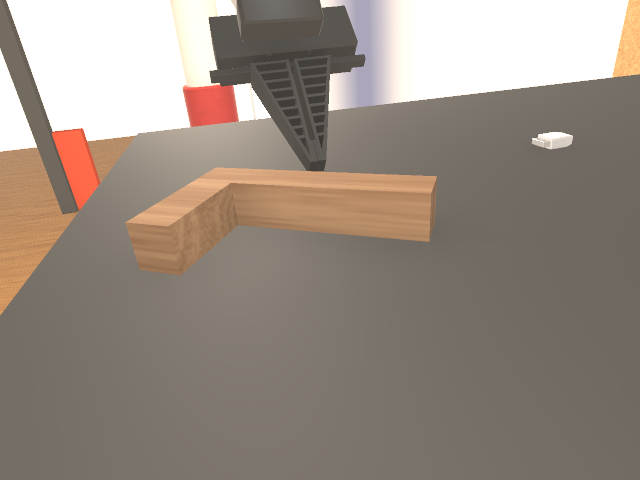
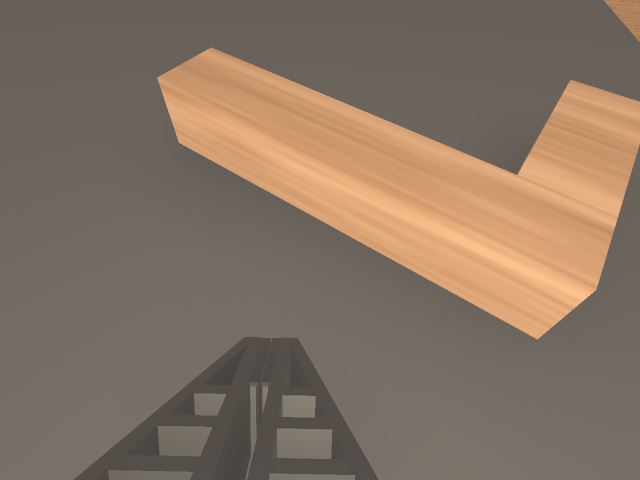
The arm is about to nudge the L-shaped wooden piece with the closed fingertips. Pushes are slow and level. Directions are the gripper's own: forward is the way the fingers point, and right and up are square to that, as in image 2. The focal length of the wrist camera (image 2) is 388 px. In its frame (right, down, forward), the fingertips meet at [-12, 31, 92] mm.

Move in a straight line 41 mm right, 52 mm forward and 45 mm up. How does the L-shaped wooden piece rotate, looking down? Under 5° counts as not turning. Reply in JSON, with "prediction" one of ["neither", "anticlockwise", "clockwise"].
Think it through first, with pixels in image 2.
The push goes from [271, 369] to [409, 174].
In image 2, it goes mostly up.
The center of mass is at [415, 171].
The push's line passes through the center of mass.
Pushing up, through the center of mass, slides it with almost no turn.
Answer: {"prediction": "neither"}
